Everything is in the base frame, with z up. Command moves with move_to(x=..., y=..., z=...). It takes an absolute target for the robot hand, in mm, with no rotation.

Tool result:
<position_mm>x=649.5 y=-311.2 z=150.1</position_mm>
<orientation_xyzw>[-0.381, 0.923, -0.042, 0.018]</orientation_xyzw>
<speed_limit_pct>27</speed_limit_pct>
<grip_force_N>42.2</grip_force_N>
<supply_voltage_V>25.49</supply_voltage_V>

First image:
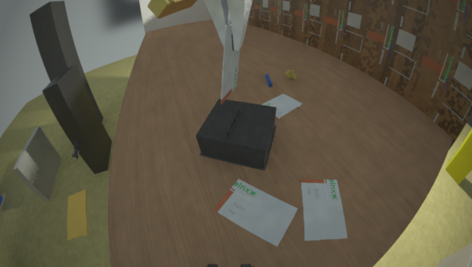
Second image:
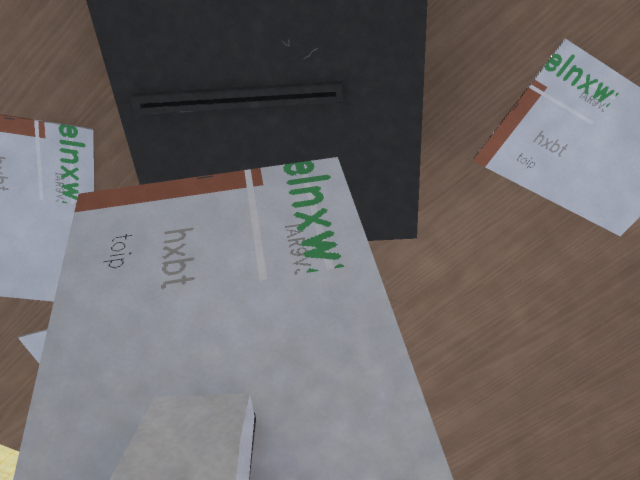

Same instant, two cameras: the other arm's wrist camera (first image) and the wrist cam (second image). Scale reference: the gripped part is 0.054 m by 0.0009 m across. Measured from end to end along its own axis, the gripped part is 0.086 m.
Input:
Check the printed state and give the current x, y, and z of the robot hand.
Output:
x=649.5 y=-311.2 z=150.1
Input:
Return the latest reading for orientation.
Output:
[-0.381, 0.923, -0.042, 0.018]
